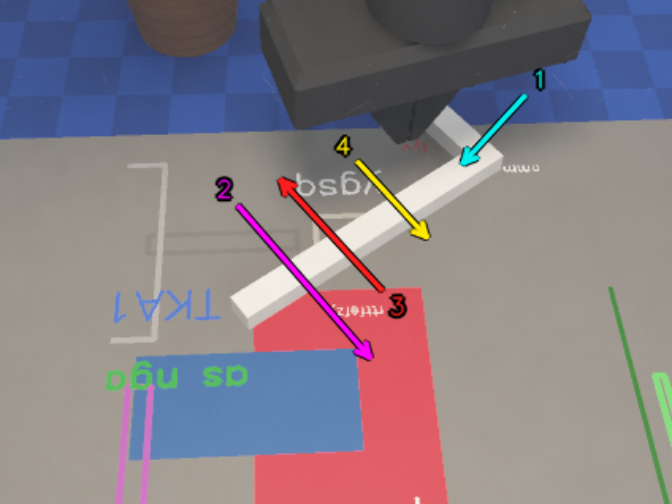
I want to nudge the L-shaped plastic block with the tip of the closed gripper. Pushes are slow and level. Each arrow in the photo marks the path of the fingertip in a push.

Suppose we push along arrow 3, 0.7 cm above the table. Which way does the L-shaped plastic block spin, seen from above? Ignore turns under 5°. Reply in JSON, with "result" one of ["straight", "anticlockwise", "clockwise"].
{"result": "clockwise"}
